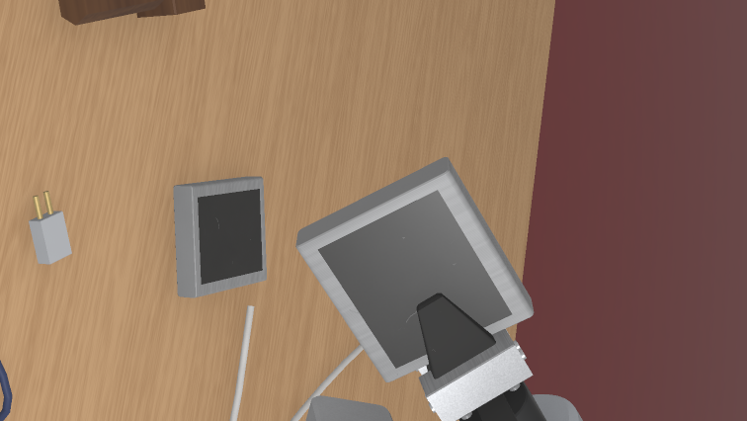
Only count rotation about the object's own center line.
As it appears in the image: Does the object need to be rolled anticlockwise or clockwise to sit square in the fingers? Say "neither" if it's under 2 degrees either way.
anticlockwise
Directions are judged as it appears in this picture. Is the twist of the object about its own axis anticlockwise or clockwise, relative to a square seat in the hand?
clockwise
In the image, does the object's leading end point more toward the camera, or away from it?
toward
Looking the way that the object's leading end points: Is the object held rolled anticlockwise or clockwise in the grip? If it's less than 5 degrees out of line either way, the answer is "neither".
anticlockwise
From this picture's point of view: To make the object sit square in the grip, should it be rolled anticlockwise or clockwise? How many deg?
anticlockwise, 11.5 degrees
